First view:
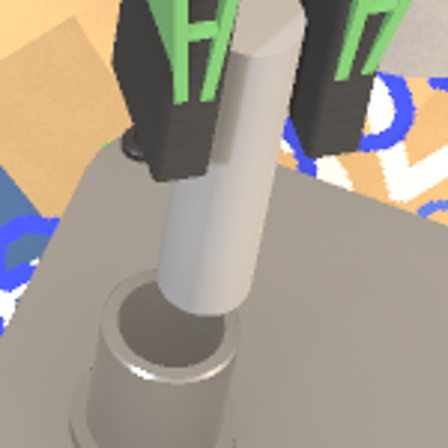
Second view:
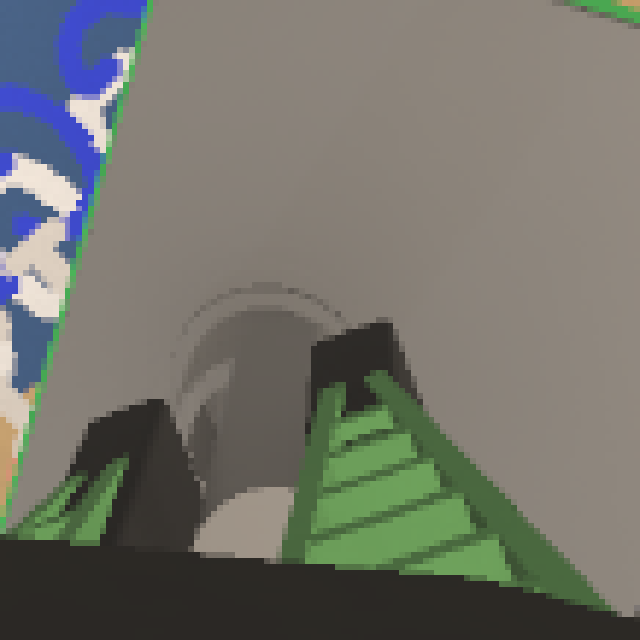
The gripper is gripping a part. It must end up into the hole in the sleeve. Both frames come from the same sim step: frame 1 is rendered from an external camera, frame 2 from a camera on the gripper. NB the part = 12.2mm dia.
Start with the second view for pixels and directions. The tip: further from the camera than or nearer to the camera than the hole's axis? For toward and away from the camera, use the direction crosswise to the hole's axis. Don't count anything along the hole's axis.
Nearer
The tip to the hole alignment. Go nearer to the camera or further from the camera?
Further
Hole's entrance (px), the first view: [171, 323]
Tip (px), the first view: [203, 276]
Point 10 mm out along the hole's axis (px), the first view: [180, 276]
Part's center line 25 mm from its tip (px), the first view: [227, 155]
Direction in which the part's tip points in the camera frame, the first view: [-0.02, 0.66, 0.75]
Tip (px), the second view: [293, 378]
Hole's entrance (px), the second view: [258, 444]
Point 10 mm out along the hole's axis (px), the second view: [253, 476]
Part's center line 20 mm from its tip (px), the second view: [287, 439]
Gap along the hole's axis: 1.2 mm
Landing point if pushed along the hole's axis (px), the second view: [293, 375]
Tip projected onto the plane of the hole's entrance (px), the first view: [202, 282]
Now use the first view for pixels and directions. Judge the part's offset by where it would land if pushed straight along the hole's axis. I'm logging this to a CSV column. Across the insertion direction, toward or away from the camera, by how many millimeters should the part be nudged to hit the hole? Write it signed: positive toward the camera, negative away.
7.3
